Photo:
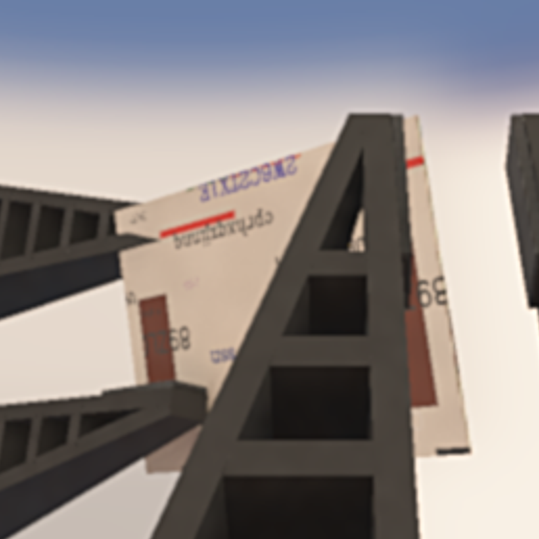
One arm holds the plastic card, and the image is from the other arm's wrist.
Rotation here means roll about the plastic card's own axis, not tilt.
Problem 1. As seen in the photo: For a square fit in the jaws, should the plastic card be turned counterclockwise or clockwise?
Clockwise

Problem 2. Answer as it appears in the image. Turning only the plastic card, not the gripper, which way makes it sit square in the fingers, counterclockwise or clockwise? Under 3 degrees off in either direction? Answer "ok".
Clockwise

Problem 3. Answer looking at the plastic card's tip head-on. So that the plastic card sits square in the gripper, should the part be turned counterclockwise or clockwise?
Clockwise

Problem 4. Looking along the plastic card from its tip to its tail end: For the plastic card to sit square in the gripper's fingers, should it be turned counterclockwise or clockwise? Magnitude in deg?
17.1 degrees clockwise
